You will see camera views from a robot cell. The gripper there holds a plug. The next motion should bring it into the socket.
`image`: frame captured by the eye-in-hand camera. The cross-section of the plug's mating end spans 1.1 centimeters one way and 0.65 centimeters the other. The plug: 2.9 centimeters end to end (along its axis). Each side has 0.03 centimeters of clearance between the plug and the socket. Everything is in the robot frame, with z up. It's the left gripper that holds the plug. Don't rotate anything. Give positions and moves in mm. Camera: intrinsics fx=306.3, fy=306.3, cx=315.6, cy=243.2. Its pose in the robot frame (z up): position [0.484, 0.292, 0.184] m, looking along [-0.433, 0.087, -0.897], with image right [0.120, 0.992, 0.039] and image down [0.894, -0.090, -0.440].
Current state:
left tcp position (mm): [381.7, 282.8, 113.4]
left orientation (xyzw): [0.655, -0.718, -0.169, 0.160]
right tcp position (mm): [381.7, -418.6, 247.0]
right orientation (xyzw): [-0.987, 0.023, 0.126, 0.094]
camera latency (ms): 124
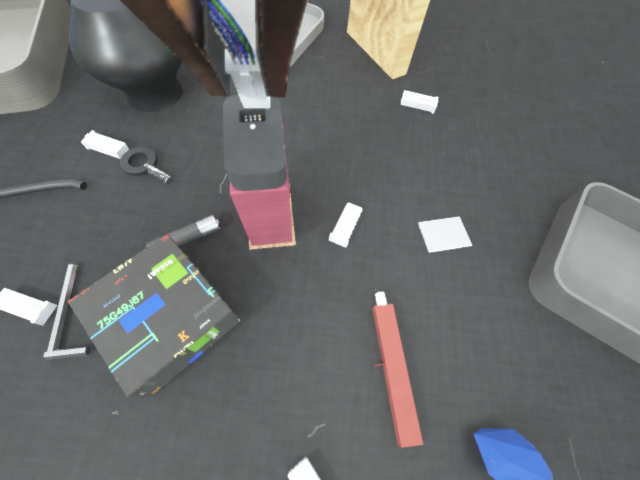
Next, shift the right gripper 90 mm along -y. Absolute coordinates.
[381.7, -508.6, 247.0]
